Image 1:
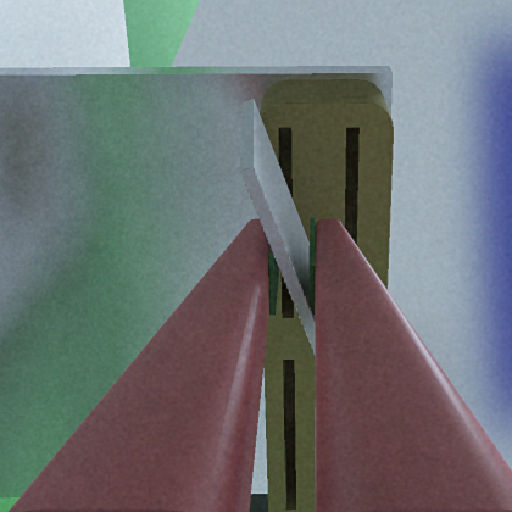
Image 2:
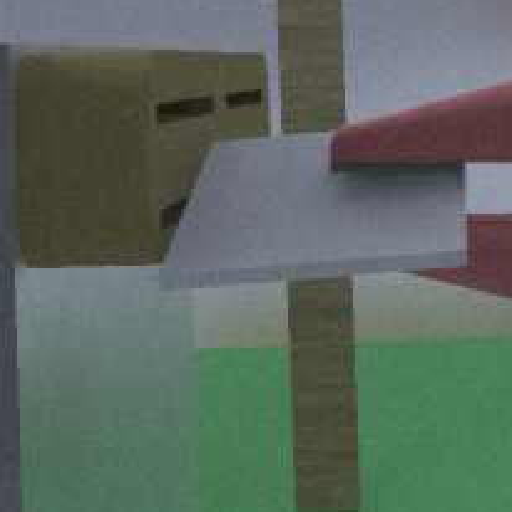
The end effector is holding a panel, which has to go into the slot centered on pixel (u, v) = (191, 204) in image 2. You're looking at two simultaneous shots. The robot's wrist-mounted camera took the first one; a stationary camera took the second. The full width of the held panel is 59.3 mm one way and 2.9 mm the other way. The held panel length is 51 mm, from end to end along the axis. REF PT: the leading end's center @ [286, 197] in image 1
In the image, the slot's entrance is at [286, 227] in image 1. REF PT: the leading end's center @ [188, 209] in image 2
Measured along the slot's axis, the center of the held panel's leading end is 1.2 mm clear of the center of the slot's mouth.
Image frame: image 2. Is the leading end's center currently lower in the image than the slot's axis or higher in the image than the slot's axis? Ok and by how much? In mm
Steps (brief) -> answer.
Leading end at [188, 209], slot at [191, 204]
Gap along the axis ≈ 1.2 mm
Pushed straight in, it lands at [181, 209]
Its miss has a component of 4.7 px toward the bottom of the picture
Scale that way ≈ 5.36 px/mm
Offset = 4.7 / 5.36 = 0.9 mm
Final answer: lower, 0.9 mm
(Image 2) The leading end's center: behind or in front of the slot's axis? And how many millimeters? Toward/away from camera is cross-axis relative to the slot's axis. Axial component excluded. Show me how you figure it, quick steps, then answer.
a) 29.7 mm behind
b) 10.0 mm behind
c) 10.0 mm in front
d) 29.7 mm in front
Image 2: leading end at [188, 209], slot at [191, 204]
Image 1: leading end at [286, 197], slot at [286, 227]
Let g be the gap along the axis, d the offset away from image 2's camera, and s the offset downward in image 2
s ≈ 0.9 mm
In image 2 it looks -0.7 mm out along the axis: 0.98 g + 0.18 d = -0.7
In image 1 it looks -8.4 mm out along the axis: 0.45 g + 0.89 d - 0.04 s = -8.4
Solving: g = 1.1 mm, d = -10.0 mm
Final answer: c
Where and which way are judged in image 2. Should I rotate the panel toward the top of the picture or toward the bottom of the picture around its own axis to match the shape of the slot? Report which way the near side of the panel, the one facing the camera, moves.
up
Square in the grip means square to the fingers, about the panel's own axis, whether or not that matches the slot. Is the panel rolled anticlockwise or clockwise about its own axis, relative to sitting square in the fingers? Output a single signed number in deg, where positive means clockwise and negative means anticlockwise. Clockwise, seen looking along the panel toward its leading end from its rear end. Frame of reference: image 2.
-19
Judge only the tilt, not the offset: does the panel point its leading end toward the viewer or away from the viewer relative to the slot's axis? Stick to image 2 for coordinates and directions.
away
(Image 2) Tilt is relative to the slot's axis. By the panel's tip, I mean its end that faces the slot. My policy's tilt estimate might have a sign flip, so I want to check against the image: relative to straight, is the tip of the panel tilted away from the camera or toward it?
The tip is tilted away from the camera.
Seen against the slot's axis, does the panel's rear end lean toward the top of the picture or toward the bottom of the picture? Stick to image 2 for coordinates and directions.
up
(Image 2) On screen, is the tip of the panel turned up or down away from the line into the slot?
down
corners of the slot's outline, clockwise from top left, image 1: [278, 127], [291, 127], [294, 318], [281, 318]
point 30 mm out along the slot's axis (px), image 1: [284, 282]
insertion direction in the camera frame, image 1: [-0.02, -0.36, 0.93]
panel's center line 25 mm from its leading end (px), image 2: [322, 197]
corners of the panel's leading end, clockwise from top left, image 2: [211, 141], [213, 155], [159, 291], [157, 275]
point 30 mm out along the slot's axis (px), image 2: [347, 199]
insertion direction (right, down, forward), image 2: [-1.00, 0.04, 0.07]
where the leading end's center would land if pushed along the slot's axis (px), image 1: [286, 195]
